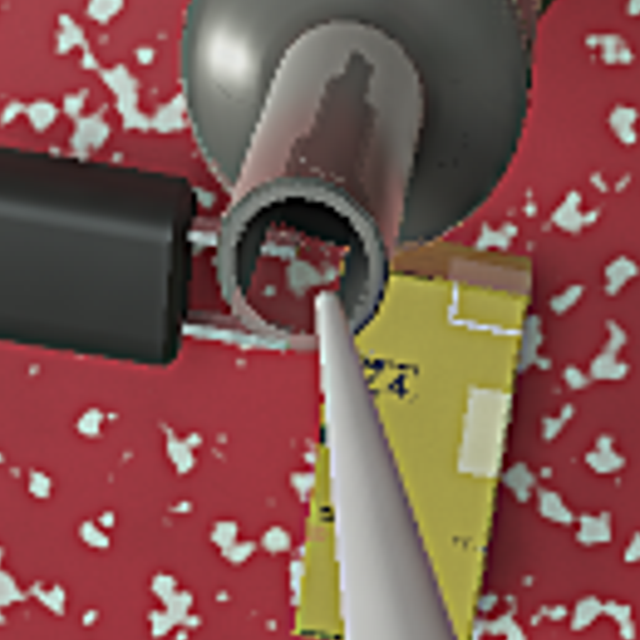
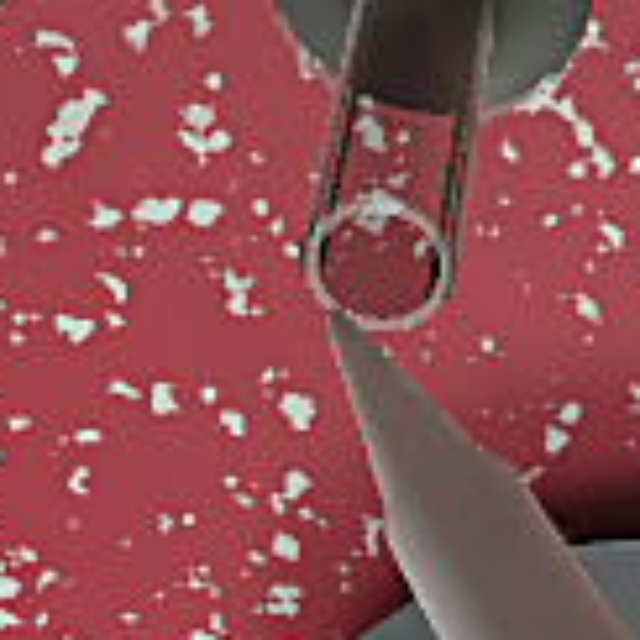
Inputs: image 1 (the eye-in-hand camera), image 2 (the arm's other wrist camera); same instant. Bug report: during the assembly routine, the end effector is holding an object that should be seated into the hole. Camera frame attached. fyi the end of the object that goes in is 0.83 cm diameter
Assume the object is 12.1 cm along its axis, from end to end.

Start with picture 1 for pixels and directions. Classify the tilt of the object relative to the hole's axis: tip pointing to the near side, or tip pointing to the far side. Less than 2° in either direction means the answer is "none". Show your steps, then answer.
Tip at x=327, y=302
30 mm back along its center line: x=390, y=593
If it were straight, that would be at x=288, y=460
The difference has a component of 109.7 px to the far side
At about 15.19 px/mm, that's 109.7 / 15.19 = 7.2 mm
Its back end leans asin(7.2 / 30) = 14° that way, so its tip points to the near side
So: Near side

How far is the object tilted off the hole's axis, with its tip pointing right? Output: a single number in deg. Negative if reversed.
-16

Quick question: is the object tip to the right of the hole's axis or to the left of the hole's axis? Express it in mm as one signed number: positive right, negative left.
+2.4

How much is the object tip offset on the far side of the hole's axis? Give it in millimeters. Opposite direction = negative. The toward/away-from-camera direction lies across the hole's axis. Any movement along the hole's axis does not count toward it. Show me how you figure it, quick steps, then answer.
Picture 1: tip at x=327, y=302, hole at x=301, y=267
Picture 2: tip at x=335, y=317, hole at x=378, y=265
Let g be the gap along the axis, d the offset away from picture 1's camera, and s the offset to the right in picture 1
s ≈ 2.4 mm
In picture 1 it looks 1.6 mm out along the axis: 0.31 g + 0.95 d - 0.02 s = 1.6
In picture 2 it looks 4.5 mm out along the axis: 0.51 g - 0.02 d - 0.86 s = 4.5
Solving: g = 12.8 mm, d = -2.4 mm
So: -2.4

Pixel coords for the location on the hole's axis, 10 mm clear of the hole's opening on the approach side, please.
x=288, y=311

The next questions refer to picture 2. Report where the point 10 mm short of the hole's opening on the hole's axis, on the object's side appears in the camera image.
x=366, y=331

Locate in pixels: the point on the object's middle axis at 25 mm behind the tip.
x=399, y=422

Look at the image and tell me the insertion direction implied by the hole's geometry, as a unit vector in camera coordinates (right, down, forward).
[0.00, -0.60, 0.80]

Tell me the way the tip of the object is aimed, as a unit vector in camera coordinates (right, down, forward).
[-0.29, -0.38, 0.88]

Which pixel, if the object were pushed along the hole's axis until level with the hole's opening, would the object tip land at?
x=352, y=234

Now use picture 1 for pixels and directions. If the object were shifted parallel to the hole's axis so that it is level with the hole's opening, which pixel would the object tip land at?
x=342, y=245
